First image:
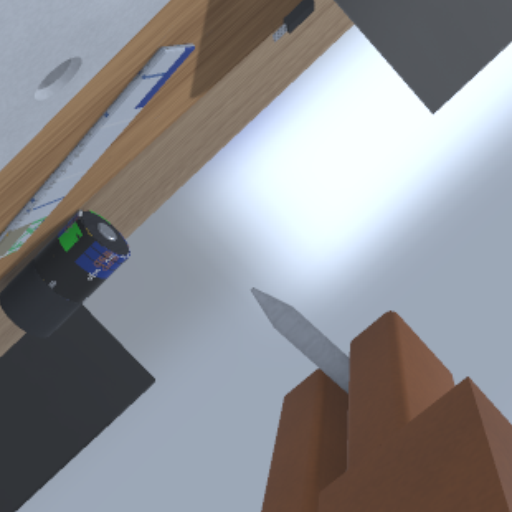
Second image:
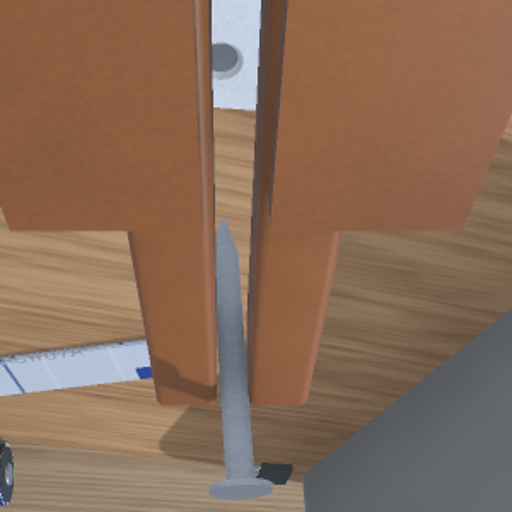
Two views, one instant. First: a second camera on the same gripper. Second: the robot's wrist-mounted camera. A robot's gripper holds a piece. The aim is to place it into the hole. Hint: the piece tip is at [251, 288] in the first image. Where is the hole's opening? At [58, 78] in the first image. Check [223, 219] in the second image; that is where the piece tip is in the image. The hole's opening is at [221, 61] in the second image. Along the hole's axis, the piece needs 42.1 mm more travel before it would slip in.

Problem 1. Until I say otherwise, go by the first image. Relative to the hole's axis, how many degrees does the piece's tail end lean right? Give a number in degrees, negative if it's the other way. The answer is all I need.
5

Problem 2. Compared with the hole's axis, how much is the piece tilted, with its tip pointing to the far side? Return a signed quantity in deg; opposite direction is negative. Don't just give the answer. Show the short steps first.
If it were straight, the piece would be seen about 90° from end-on
It's seen about 100° from end-on
Its tail end leans 100 - 90 = 10° to the far side, so its tip points to the near side
=> -10

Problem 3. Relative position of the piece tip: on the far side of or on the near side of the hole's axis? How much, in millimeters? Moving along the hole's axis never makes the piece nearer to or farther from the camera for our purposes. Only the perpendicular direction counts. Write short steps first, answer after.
The first image: tip at [251, 288], hole at [58, 78]
The second image: tip at [223, 219], hole at [221, 61]
Let g be the gap along the axis, d the offset away from the first image's camera, and s the offset to the right in the first image
s ≈ -0.4 mm
In the first image it looks 40.6 mm out along the axis: 0.96 g + 0.29 d = 40.6
In the second image it looks 26.4 mm out along the axis: 0.61 g + 0.76 d + 0.24 s = 26.4
Solving: g = 41.9 mm, d = 1.2 mm
=> 1.2 mm to the far side
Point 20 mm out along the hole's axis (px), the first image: [153, 180]
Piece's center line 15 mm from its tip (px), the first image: [320, 350]
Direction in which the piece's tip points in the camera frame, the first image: [-0.70, -0.64, -0.32]
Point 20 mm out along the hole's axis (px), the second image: [223, 128]
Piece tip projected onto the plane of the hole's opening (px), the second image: [217, 66]
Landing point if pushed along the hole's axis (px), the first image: [58, 82]
